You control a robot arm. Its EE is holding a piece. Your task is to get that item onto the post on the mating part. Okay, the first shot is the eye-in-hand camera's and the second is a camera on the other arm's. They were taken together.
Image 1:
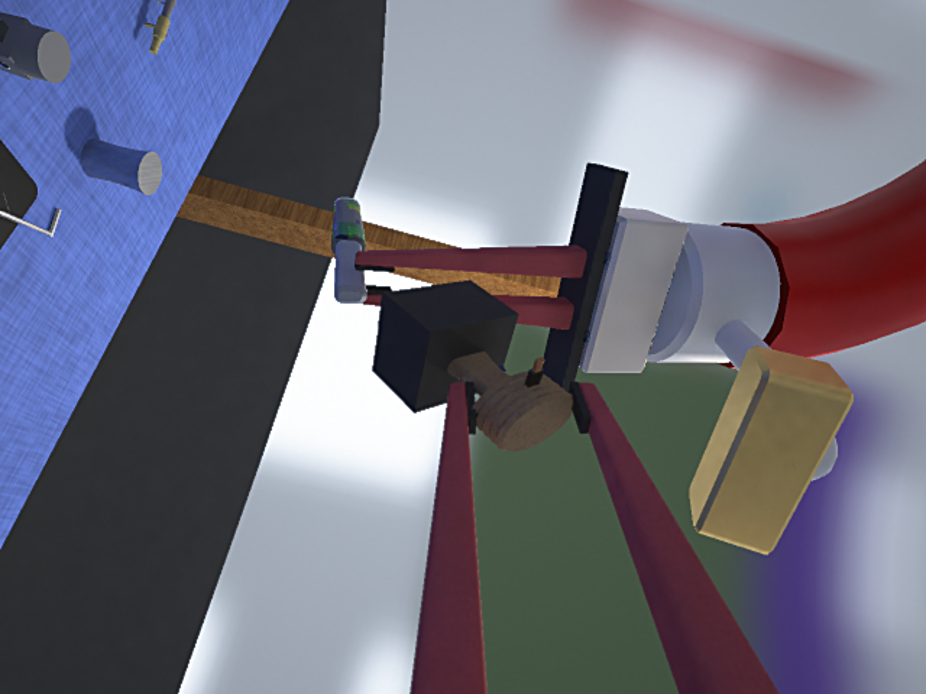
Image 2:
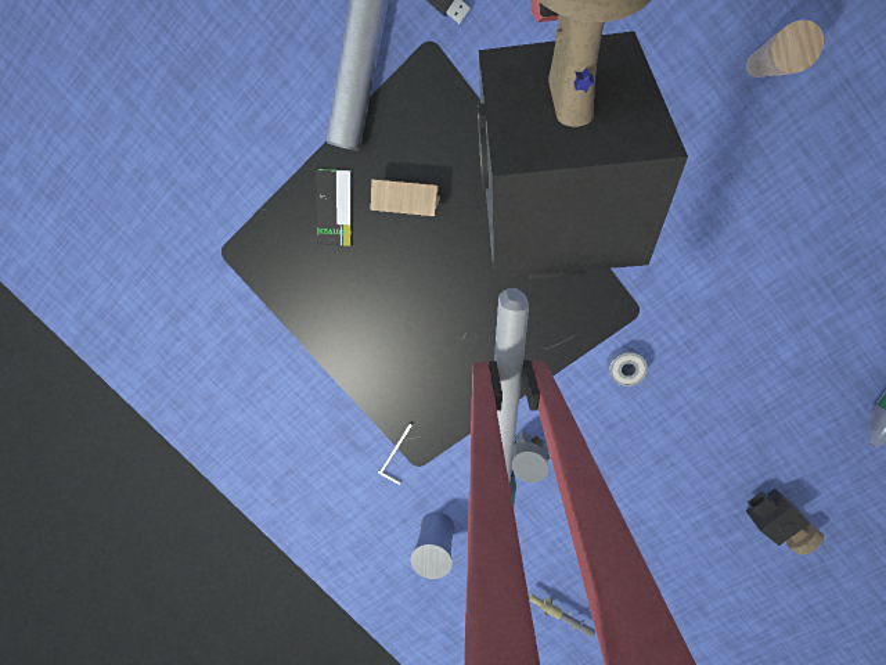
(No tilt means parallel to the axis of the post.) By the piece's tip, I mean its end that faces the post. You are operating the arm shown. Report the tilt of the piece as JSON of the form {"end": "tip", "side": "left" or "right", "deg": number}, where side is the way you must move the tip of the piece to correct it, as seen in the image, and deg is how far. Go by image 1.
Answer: {"end": "tip", "side": "right", "deg": 26}

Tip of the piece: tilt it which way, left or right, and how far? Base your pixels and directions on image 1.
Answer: 26° to the right

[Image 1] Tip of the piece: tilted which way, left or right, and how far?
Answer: 26° to the left

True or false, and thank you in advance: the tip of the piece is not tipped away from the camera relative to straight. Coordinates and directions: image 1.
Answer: True

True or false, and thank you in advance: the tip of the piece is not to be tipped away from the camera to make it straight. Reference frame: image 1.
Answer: False

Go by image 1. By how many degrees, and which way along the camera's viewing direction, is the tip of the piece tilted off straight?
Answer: 14° toward the camera

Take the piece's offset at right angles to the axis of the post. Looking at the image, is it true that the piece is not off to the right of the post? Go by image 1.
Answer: No

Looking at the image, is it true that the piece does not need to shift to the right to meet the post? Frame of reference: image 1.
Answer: Yes

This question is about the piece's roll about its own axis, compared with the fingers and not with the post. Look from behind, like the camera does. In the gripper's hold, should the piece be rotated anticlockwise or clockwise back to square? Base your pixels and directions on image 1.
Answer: It should be rotated anticlockwise by 13 degrees.

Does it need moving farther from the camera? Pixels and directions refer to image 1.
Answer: Yes.

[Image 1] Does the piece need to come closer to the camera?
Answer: No.

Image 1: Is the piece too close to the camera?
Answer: Yes.
